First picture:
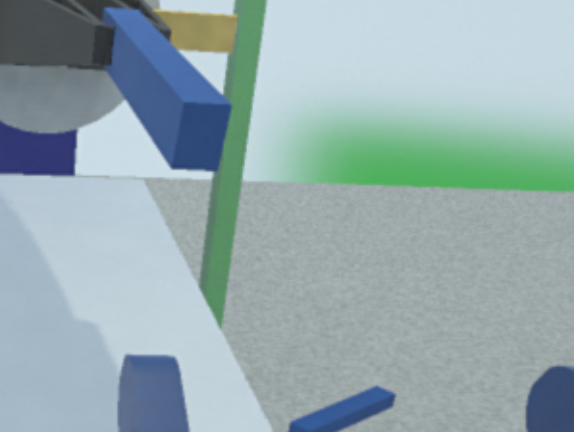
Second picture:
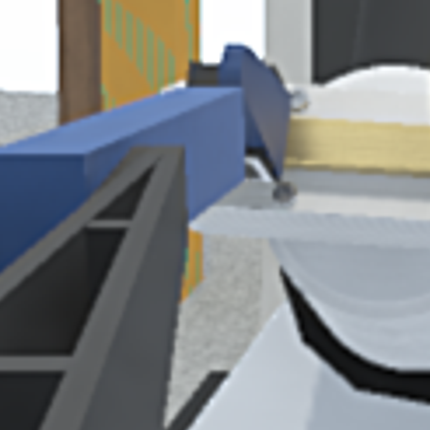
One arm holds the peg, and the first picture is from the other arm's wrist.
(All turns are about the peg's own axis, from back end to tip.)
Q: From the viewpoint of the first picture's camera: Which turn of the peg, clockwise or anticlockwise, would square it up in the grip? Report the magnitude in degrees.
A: 0°
